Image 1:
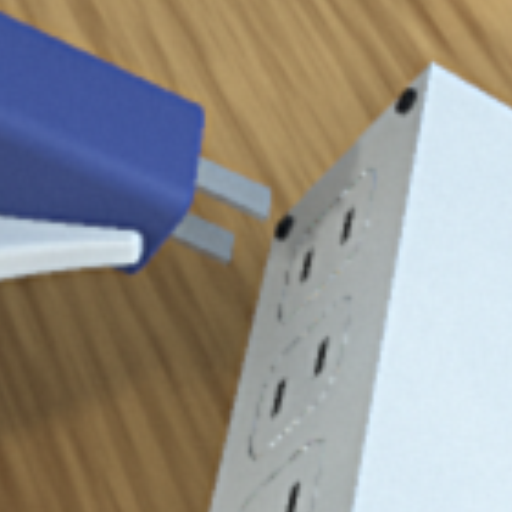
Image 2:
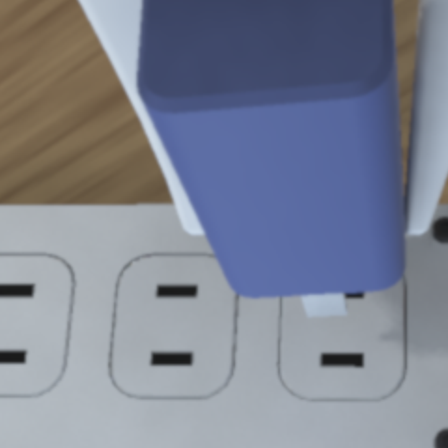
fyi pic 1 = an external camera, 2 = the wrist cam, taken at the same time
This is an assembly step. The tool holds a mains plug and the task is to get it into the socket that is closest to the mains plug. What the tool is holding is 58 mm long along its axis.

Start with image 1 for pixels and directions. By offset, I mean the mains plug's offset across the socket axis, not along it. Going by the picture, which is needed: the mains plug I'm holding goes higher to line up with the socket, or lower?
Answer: higher

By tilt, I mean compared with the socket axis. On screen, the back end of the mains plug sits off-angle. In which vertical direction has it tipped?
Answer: Down

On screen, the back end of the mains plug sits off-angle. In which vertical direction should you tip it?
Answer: Up

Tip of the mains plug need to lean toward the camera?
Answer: Yes

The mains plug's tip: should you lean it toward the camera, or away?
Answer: toward

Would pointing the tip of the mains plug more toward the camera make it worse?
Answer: No
